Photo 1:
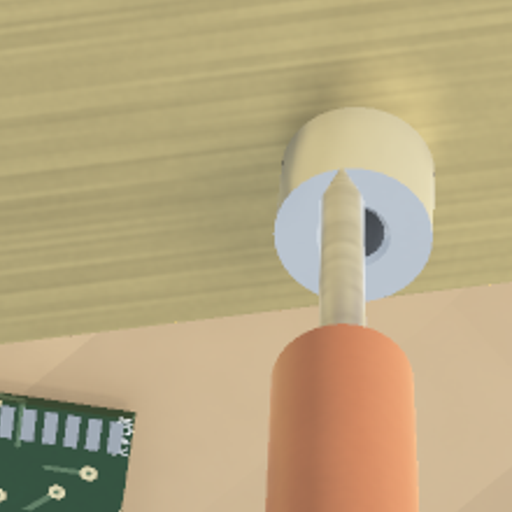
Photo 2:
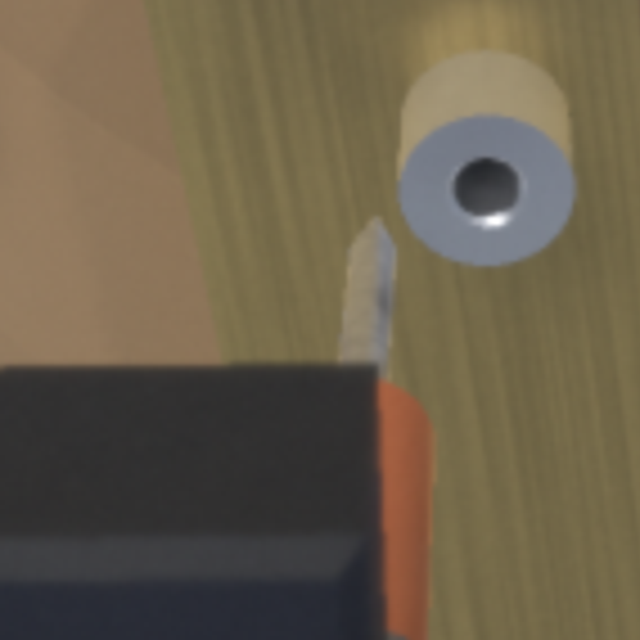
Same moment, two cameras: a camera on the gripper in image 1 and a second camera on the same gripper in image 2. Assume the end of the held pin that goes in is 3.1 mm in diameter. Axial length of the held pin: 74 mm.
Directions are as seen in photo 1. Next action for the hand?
Tilt the held pin's rear end 2° left, pivoting on its leading end. Shift the held pin 1.2 mm right and 7.3 mm to the far side. Then guide it straight in.

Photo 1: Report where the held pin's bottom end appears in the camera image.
(341, 170)

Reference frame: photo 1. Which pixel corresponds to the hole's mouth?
(353, 236)

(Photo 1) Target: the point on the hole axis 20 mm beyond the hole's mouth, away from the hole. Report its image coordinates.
(341, 395)

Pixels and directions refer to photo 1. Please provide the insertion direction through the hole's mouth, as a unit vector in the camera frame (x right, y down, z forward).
[-0.01, -0.51, 0.86]

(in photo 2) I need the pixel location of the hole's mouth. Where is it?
(486, 191)

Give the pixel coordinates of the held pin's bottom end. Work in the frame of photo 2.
(376, 219)

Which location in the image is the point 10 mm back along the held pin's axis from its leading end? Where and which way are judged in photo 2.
(369, 296)

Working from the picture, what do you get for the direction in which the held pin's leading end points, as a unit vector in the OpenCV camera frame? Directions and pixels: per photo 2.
[-0.01, -0.46, 0.89]

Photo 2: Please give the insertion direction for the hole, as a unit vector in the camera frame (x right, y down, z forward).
[-0.02, -0.49, 0.87]

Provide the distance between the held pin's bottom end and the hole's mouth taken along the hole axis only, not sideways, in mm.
2.8

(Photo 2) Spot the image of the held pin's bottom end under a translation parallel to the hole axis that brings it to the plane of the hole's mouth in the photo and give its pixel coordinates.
(377, 197)

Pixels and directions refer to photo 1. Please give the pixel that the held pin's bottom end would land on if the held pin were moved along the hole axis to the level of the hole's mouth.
(343, 150)
